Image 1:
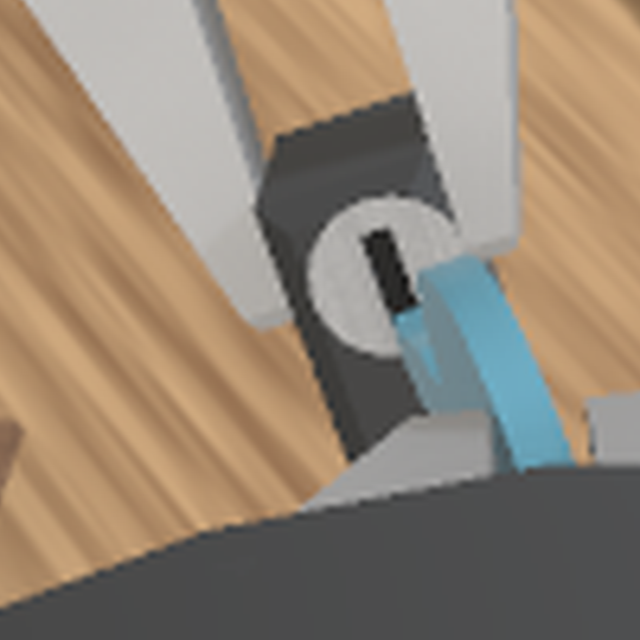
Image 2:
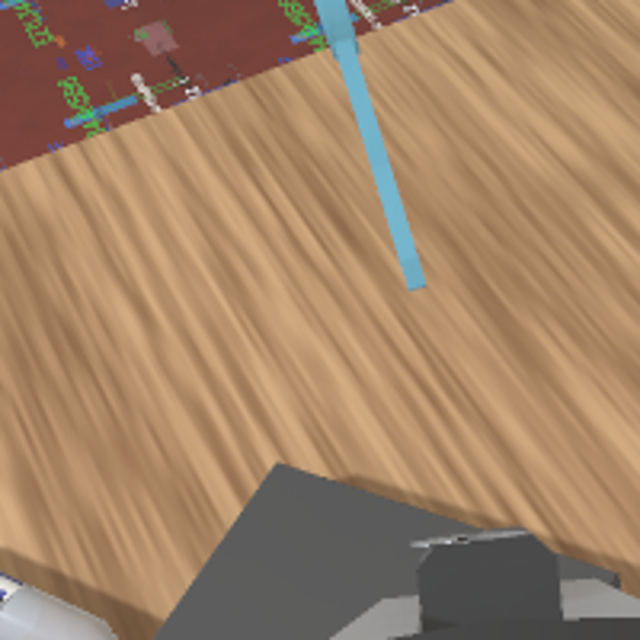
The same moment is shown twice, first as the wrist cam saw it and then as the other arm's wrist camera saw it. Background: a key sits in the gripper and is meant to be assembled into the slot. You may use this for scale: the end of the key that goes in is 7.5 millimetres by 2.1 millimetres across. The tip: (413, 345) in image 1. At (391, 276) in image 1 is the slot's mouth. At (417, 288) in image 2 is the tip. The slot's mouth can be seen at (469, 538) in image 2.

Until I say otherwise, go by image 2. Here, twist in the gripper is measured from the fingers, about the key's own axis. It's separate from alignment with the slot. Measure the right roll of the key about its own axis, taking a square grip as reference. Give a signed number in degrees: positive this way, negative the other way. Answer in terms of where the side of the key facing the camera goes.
12
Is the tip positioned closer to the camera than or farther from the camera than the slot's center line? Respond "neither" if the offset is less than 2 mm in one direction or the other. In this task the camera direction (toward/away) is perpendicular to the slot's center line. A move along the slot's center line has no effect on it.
neither
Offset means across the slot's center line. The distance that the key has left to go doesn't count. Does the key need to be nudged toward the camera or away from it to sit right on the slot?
Away from it
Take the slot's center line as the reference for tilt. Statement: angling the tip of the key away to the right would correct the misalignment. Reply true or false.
false
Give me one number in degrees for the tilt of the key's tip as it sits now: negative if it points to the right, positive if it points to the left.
-11°
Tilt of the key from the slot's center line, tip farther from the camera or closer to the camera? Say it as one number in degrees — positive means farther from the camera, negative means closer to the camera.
1
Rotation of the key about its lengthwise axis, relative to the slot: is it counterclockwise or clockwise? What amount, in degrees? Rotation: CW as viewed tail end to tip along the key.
1° clockwise
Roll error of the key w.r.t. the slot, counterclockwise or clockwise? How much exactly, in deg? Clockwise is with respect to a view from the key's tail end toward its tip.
1° clockwise
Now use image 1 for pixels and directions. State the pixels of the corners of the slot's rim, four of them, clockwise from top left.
(359, 236), (390, 225), (422, 316), (392, 326)
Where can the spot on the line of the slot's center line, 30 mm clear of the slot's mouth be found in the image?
(380, 379)
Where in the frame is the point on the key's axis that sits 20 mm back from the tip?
(461, 400)
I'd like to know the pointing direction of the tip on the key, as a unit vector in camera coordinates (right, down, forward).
[-0.23, -0.13, 0.96]
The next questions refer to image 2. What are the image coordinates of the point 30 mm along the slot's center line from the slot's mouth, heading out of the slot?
(442, 273)
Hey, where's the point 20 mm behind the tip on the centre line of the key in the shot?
(365, 115)
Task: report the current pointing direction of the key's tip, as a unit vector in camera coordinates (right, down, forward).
[0.29, 0.96, 0.05]
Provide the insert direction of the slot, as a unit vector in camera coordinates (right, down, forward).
[0.10, 0.99, 0.01]
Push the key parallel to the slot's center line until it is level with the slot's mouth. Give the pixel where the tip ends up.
(443, 541)
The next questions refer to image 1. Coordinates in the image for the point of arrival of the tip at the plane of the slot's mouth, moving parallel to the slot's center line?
(419, 250)
